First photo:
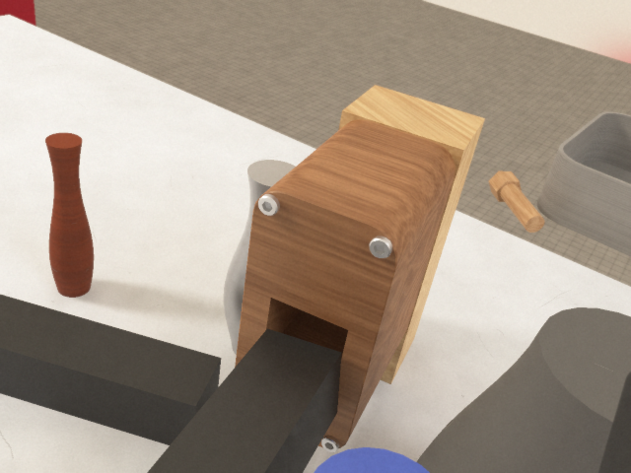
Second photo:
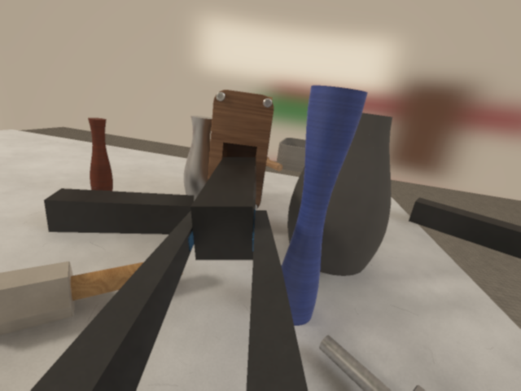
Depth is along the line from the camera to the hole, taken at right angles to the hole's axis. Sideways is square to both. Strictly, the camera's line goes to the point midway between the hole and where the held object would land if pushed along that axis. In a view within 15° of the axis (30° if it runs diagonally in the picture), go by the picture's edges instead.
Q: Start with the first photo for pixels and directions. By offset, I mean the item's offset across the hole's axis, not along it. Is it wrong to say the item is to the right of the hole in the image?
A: No
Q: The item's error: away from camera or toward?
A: Away from the camera.
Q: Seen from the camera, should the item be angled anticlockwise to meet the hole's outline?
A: No
